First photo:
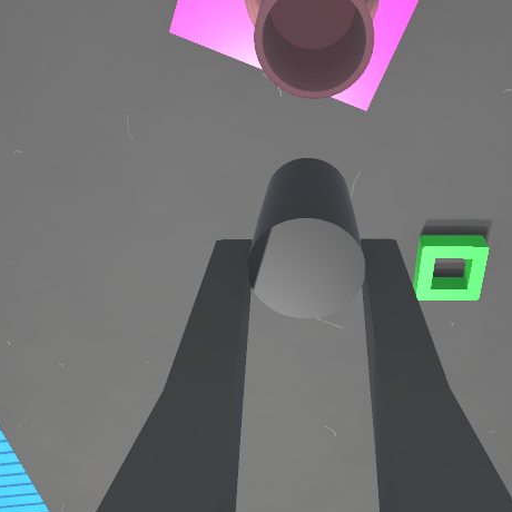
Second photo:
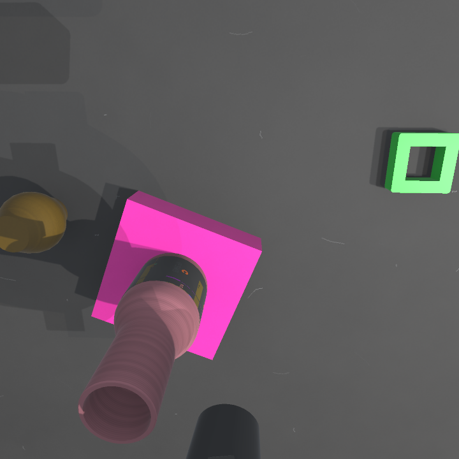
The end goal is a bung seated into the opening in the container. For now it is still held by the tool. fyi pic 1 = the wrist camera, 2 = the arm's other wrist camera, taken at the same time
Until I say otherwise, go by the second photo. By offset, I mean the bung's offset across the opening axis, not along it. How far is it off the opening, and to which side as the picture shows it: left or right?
31.5 mm to the right
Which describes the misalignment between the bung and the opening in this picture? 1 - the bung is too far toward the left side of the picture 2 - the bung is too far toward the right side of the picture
2
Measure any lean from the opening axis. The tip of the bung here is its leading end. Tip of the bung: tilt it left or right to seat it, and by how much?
Left by 2.6°
